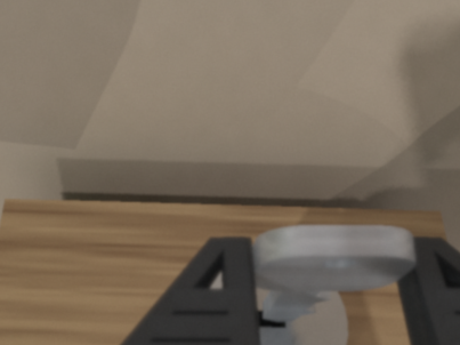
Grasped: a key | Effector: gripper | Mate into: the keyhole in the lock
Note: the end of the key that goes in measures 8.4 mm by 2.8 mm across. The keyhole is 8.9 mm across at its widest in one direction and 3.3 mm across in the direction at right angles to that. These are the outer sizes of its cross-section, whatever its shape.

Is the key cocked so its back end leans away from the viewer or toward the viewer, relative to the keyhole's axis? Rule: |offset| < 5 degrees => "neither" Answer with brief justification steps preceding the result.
Tip at (284, 313)
30 mm back along its center line: (316, 274)
If it were straight, that would be at (309, 222)
The difference has a component of 44.1 px toward the viewer
At about 5.84 px/mm, that's 44.1 / 5.84 = 7.6 mm
Its back end leans asin(7.6 / 30) = 15° that way, so its tip points away from the viewer
Answer: toward

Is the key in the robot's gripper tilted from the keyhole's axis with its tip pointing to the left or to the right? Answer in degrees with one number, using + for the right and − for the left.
-5

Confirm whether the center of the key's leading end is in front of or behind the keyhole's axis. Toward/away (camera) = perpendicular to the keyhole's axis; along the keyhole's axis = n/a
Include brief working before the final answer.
Tip at (284, 313), keyhole at (260, 318)
Gap along the axis ≈ 0.5 mm
Pushed straight in, it lands at (283, 315)
Its miss has a component of 9.9 px away from the viewer
Scale that way ≈ 5.02 px/mm
Offset = 9.9 / 5.02 = 2.0 mm
Answer: behind

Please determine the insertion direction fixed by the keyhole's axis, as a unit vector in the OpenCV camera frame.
[0.00, 0.59, 0.81]

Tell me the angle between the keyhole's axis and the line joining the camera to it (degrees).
27 degrees

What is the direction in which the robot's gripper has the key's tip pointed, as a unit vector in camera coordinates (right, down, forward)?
[-0.01, 0.35, 0.94]
